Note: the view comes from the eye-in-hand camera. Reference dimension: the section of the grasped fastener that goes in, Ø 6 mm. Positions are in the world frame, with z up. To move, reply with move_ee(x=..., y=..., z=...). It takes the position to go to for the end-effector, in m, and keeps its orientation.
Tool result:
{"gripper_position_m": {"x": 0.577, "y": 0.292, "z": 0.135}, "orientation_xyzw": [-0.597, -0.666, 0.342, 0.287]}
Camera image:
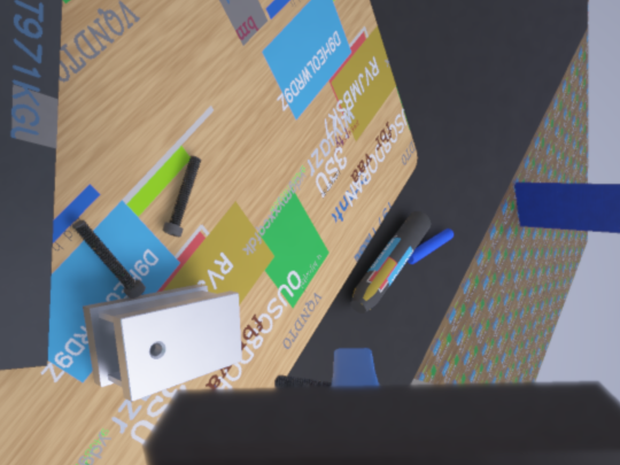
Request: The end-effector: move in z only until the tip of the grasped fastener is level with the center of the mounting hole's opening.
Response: move_ee(x=0.577, y=0.292, z=0.060)
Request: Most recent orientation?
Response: [-0.597, -0.666, 0.342, 0.287]
